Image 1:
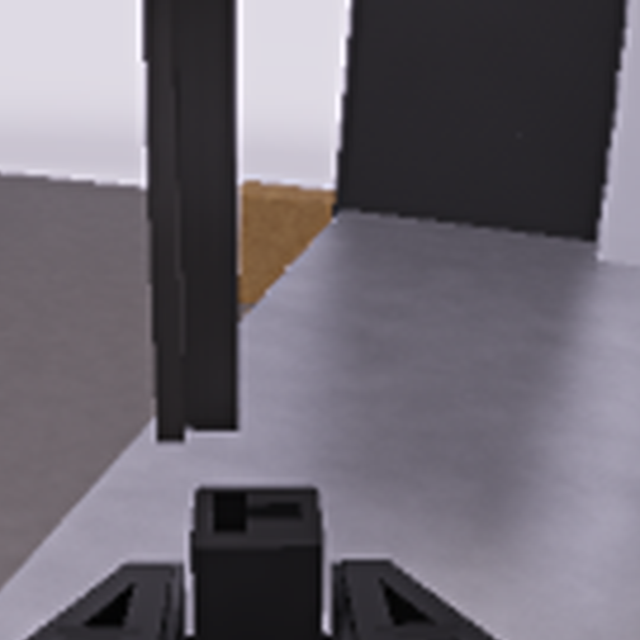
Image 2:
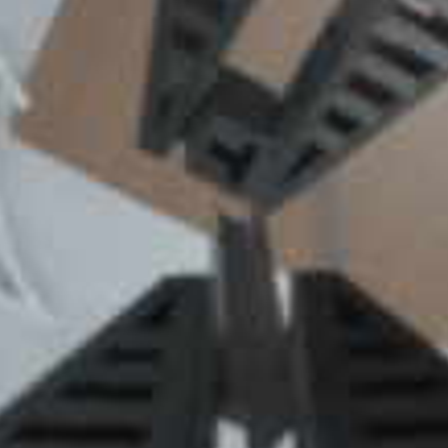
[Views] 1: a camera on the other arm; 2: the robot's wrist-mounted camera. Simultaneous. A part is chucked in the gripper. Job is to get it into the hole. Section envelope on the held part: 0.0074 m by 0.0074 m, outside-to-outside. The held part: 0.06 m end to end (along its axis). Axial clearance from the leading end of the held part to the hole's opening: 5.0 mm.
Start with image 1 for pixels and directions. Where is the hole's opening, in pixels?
(257, 511)
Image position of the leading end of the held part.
(200, 424)
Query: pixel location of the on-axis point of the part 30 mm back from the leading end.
(193, 102)
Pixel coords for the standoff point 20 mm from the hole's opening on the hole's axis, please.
(255, 292)
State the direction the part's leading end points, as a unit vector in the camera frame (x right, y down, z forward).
[0.00, 0.93, 0.37]
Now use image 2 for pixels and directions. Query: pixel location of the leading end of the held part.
(232, 225)
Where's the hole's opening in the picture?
(229, 157)
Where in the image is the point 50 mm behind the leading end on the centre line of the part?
(249, 378)
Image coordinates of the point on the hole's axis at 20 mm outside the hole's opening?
(229, 205)
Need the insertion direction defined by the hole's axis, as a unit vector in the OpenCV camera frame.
[-0.01, -0.21, 0.98]
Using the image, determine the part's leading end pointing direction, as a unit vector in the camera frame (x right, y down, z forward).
[-0.04, -0.15, 0.99]
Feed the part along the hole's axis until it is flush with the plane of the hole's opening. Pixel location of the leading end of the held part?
(232, 213)
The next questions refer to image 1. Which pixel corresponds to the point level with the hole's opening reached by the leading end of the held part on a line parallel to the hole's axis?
(202, 472)
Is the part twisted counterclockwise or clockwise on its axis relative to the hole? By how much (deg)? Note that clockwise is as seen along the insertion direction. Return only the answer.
Clockwise, 1°
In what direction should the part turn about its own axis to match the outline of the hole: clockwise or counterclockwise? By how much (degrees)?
Counterclockwise, 1°
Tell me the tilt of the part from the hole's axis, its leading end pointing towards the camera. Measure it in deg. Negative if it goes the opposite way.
-4
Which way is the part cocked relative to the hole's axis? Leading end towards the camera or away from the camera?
Away
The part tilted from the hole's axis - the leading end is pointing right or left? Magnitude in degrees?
0°
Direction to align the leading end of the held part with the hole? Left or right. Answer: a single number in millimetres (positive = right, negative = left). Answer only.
5
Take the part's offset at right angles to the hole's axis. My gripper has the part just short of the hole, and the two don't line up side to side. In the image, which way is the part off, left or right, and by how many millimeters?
Left, 5 mm
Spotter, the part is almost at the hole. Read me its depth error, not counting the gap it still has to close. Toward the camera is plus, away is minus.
-8 mm
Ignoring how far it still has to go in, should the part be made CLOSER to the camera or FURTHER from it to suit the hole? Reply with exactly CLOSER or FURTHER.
CLOSER
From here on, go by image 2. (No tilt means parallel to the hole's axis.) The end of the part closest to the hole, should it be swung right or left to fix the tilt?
It should be swung right.
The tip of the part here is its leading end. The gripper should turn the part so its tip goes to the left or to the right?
So the tip goes to the right.
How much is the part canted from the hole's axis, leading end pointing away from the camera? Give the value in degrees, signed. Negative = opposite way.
4
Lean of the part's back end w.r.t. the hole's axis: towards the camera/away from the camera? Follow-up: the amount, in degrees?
Towards, 4°
